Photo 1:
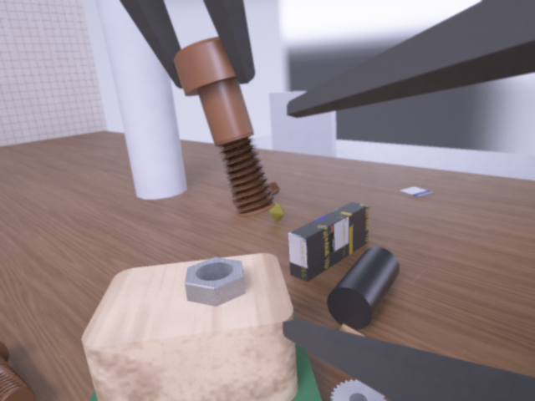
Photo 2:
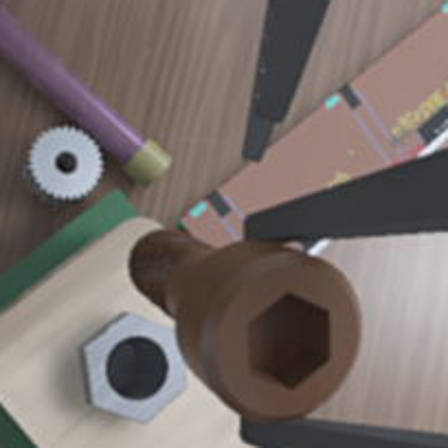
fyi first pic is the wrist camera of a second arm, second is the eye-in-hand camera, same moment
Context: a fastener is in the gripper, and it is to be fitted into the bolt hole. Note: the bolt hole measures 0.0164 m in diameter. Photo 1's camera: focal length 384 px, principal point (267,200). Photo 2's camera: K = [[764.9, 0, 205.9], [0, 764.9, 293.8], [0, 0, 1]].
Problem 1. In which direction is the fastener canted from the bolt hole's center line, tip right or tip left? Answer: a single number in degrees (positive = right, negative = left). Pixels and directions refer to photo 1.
12

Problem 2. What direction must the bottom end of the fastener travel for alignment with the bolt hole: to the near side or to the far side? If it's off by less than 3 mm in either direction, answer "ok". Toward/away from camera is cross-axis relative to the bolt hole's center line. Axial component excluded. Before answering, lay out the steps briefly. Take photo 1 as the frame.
Photo 1: tip at (256,210), bolt hole at (214,271)
Photo 2: tip at (162,264), bolt hole at (137,368)
Let g be the gap along the axis, d the offset away from photo 1's camera, and s the offset to the right in photo 1
s ≈ 19.6 mm
In photo 1 it looks 20.4 mm out along the axis: 0.89 g + 0.46 d - 0.03 s = 20.4
In photo 2 it looks -22.5 mm across the axis (down is positive): 0.77 d - 0.64 s = -22.5
Solving: g = 30.3 mm, d = -12.9 mm
Answer: far side

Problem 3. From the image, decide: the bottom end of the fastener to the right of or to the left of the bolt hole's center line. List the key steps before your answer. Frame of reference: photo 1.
Tip at (256,210), bolt hole at (214,271)
Gap along the axis ≈ 30.4 mm
Pushed straight in, it lands at (262,280)
Its miss has a component of 46.8 px right
Scale that way ≈ 2.38 px/mm
Offset = 46.8 / 2.38 = 19.7 mm
Answer: right

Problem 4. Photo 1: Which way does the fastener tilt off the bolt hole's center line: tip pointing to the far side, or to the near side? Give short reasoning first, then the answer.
If it were straight, the fastener would be seen about 71° from end-on
It's seen about 79° from end-on
Its tail end leans 79 - 71 = 8° to the far side, so its tip points to the near side
Answer: near side
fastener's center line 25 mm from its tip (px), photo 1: (237,147)
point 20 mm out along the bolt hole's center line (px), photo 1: (209,228)
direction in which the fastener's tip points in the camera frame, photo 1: [0.29, 0.94, 0.18]
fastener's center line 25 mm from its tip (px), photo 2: (201,288)
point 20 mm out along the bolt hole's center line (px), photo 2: (159,372)
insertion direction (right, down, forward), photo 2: [-0.34, 0.04, 0.94]
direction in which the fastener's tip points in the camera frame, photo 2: [-0.33, -0.21, 0.92]
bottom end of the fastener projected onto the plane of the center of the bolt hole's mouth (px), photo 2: (128,274)

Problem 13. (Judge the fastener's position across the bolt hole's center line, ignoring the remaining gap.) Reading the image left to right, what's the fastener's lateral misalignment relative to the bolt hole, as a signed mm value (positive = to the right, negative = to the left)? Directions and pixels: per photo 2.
-2.5 mm

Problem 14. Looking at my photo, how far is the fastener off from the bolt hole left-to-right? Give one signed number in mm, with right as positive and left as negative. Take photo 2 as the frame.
-2.5 mm
